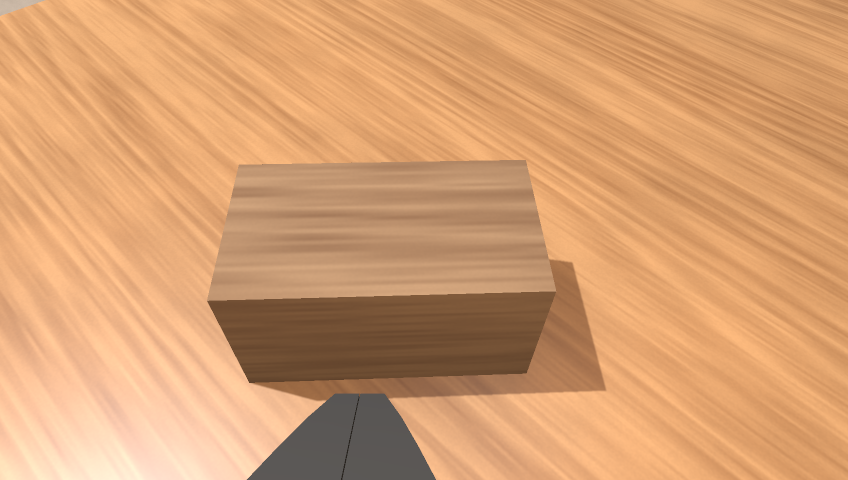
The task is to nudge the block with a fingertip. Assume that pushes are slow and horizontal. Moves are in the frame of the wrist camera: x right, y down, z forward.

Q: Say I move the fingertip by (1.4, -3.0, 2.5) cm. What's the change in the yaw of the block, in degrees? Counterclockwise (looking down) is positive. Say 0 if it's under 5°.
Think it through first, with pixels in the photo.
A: The push goes from (360, 424) to (431, 264).
In the photo, it goes mostly up.
The center of mass is at (386, 272). Projected to the push's height, it's at (384, 240).
The push's line passes right of the center of mass.
Pushing up, right of the center of mass, turns it counterclockwise.
Answer: 16

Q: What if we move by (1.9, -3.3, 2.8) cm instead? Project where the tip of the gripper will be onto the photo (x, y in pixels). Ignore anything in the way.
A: (452, 252)

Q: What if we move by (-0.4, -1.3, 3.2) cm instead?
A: (360, 331)

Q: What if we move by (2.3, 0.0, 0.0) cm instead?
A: (475, 424)

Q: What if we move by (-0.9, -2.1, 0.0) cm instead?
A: (315, 318)
